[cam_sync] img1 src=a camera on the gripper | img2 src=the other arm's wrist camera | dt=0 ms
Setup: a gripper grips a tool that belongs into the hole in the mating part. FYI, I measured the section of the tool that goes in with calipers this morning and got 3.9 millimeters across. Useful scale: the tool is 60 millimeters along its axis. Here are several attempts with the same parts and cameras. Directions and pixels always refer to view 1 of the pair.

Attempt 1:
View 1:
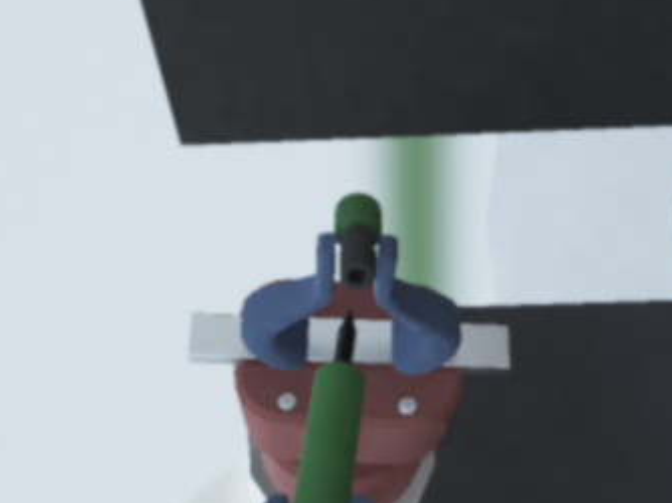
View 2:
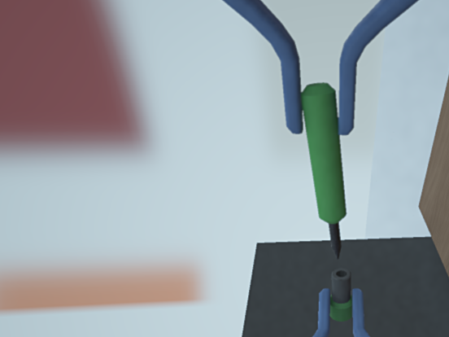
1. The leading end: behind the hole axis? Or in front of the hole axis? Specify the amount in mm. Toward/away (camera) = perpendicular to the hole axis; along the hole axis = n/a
behind, 2 mm
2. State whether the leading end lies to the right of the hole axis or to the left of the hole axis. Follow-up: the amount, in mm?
left, 1 mm
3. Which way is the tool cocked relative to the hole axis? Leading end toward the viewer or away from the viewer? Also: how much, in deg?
away, 0.2°
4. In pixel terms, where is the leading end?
[350, 311]
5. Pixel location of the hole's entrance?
[357, 276]
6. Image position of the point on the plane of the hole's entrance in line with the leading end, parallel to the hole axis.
[350, 283]

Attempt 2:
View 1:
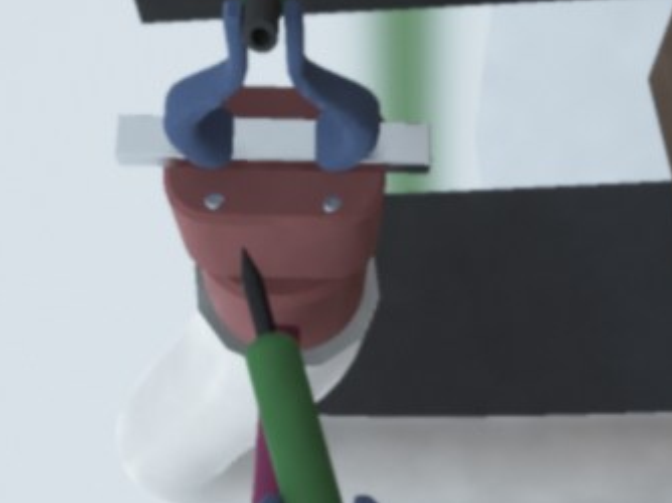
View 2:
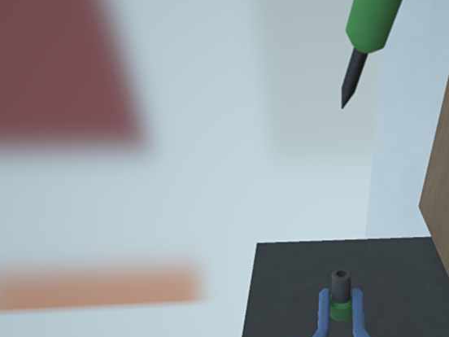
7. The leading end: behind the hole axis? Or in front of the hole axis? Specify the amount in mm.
behind, 3 mm
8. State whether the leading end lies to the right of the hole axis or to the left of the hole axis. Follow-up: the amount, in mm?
right, 1 mm
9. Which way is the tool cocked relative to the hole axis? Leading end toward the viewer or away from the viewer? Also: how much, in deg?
toward, 22.0°
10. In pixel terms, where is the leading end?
[243, 248]
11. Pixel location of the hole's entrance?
[260, 37]
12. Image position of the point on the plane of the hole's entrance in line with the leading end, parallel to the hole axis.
[262, 48]

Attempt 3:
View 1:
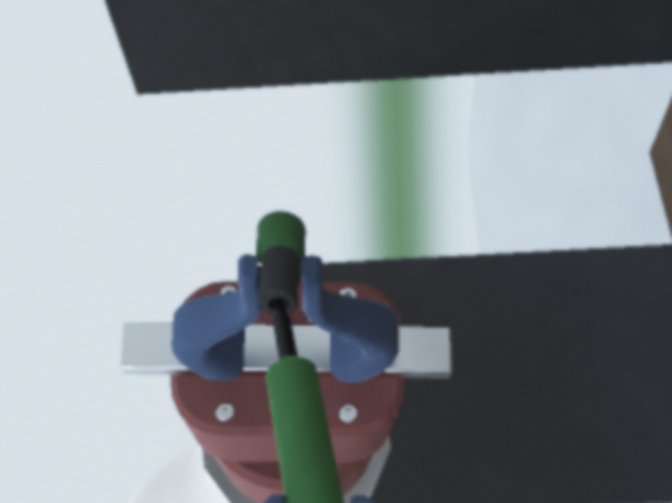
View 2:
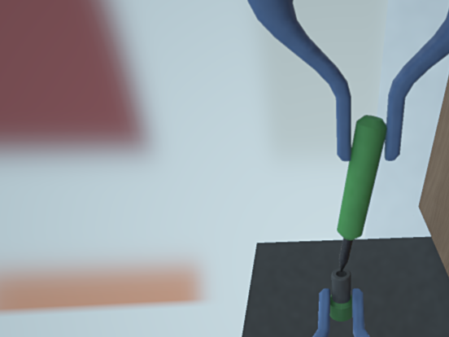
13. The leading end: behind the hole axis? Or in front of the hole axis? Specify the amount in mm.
in front, 1 mm
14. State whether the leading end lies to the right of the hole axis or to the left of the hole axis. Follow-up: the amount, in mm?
0 mm
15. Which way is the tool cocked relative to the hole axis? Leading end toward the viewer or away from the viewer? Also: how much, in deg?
away, 1.3°
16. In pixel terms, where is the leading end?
[278, 300]
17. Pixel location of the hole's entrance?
[278, 304]
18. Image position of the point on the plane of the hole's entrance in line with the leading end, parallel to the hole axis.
[278, 300]
